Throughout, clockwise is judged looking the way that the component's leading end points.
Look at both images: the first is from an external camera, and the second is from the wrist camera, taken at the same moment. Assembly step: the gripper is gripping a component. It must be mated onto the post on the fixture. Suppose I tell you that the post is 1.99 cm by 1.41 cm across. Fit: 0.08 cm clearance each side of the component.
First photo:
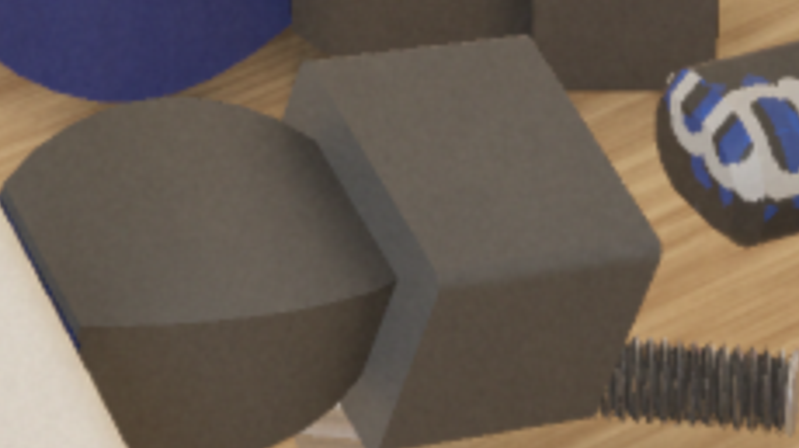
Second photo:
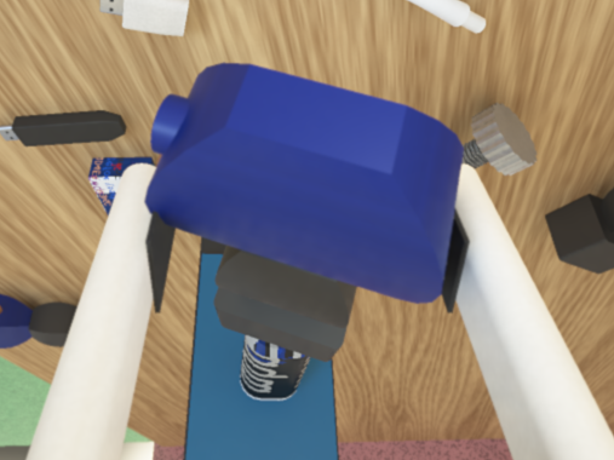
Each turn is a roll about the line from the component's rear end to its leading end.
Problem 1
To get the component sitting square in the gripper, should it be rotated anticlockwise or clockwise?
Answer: anticlockwise
